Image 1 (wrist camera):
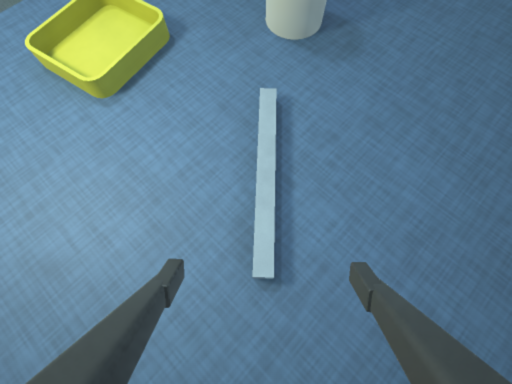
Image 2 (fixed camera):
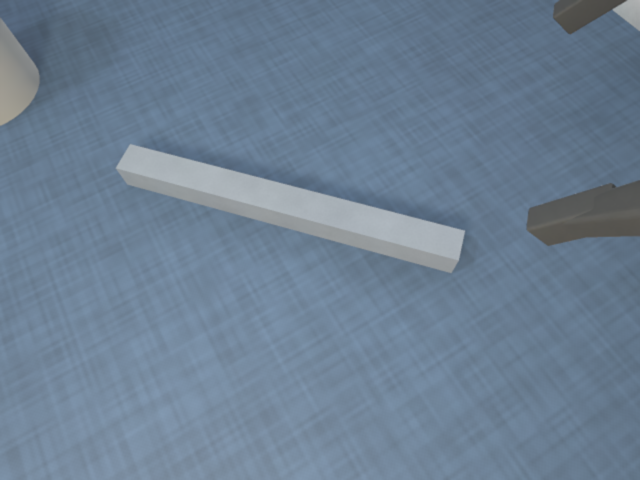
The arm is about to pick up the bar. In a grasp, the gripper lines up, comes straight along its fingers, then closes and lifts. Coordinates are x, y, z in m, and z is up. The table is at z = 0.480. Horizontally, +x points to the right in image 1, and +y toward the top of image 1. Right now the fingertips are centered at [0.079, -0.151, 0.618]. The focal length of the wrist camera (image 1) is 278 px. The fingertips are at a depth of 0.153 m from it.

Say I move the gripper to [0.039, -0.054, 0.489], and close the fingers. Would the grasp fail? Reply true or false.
true
